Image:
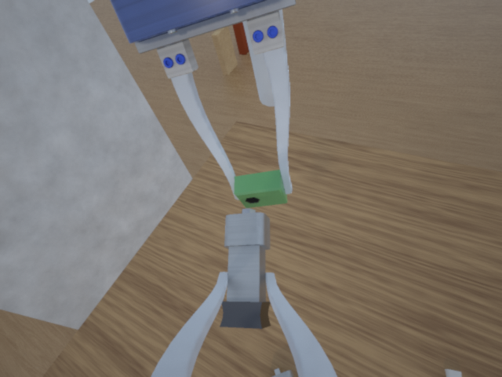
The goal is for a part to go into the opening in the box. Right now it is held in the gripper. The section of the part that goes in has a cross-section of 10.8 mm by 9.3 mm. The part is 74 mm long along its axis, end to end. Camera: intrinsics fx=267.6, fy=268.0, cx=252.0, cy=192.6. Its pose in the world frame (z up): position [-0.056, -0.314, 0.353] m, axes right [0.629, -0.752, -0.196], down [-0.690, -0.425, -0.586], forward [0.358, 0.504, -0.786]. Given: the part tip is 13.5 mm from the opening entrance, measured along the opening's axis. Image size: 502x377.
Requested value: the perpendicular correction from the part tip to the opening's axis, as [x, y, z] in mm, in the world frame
[2.0, 0.8, -12.2]

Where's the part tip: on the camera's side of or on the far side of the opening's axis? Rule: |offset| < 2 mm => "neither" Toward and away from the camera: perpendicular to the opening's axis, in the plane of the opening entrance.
Camera's side

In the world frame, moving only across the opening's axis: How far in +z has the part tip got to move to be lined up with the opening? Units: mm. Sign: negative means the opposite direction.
-12.2

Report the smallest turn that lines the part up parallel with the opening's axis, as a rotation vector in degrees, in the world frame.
[-3, 4, 2]

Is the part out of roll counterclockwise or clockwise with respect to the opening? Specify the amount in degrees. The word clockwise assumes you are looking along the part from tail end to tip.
Hard to tell from this view: probably between 21° clockwise and 10° counterclockwise. I'd look again from closer, or from another side.

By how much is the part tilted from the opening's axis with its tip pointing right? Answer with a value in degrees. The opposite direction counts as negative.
0

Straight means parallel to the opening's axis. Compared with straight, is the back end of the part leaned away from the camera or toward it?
Away from the camera

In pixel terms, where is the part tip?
(248, 210)

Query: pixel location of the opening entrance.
(252, 200)

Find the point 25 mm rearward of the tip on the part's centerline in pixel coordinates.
(247, 245)

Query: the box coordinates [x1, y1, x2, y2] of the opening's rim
[245, 197, 259, 203]

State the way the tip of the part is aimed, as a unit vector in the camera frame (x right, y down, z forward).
[0.01, -0.93, 0.36]

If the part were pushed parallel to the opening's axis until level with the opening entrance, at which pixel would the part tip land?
(248, 193)
